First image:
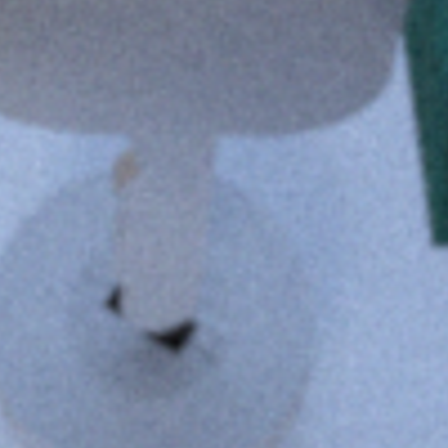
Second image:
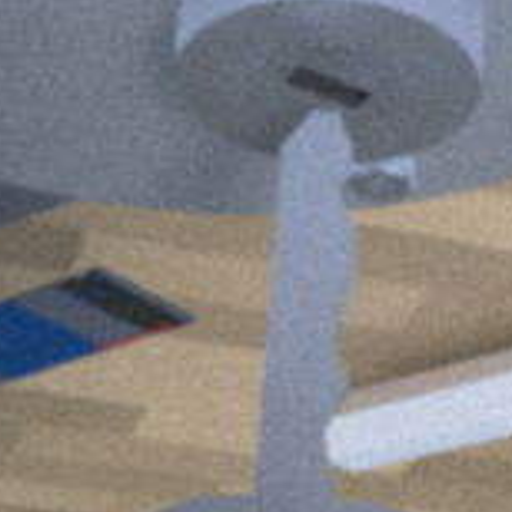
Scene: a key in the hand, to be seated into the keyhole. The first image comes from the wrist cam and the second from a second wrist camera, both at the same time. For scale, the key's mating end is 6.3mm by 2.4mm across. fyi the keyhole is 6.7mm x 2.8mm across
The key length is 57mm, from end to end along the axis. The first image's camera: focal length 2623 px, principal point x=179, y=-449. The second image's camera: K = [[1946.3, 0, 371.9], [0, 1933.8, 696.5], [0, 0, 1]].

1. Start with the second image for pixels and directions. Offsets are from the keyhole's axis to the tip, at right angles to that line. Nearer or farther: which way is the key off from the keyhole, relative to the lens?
Nearer
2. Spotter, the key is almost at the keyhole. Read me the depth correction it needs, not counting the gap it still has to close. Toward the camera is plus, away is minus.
-1.3 mm
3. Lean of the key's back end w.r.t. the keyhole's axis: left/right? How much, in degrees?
Left, 1°
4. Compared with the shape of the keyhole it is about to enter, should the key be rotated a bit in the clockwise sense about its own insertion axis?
Yes
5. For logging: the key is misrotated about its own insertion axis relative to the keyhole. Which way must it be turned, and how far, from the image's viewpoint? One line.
clockwise 35 degrees
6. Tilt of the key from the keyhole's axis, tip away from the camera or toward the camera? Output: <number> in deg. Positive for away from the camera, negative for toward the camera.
-2
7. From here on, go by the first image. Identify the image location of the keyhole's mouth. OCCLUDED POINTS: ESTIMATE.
x=150, y=315
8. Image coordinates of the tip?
x=150, y=314
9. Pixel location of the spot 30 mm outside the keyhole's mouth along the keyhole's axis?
x=154, y=141
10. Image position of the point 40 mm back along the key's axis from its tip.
x=175, y=42
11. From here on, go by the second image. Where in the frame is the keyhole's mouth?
x=328, y=87
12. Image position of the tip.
x=326, y=119
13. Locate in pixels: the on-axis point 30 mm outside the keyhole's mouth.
x=311, y=444
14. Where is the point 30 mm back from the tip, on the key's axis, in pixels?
x=298, y=488
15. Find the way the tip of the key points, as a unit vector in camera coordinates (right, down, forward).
[0.06, -0.98, 0.20]
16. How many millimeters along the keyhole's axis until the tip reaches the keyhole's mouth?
3.6 mm
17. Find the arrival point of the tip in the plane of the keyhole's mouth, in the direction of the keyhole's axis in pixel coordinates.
x=328, y=77
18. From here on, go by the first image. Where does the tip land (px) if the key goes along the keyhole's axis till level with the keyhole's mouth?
x=150, y=333
